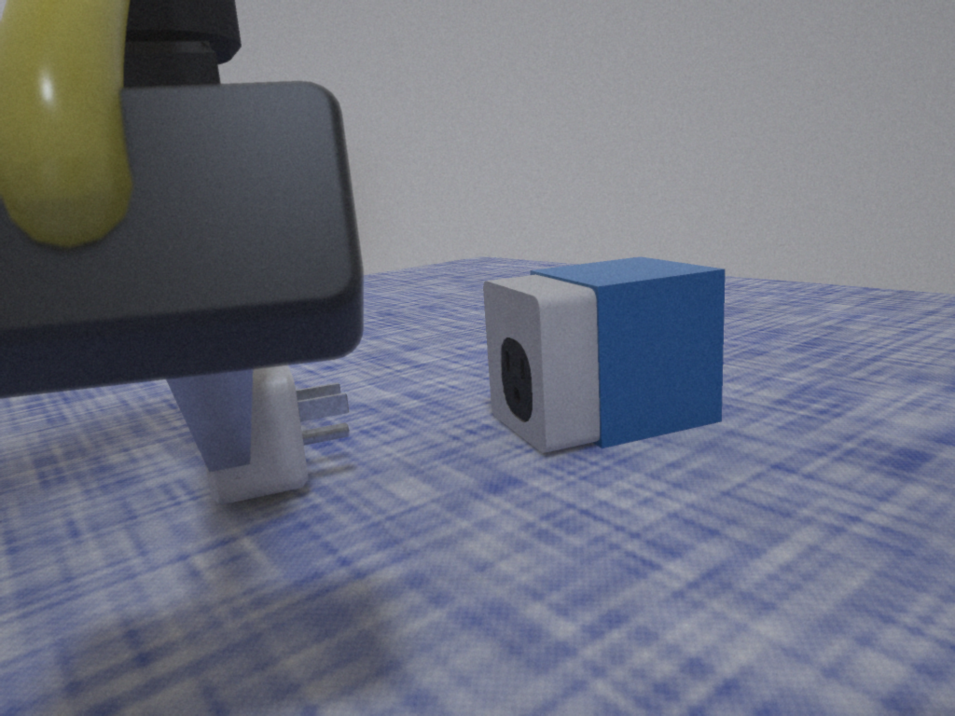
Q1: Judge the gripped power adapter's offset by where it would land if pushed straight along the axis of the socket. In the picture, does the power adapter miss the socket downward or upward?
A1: It misses downward in the picture.
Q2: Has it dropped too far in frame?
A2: Yes
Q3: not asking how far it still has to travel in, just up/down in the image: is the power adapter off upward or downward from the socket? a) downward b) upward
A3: a
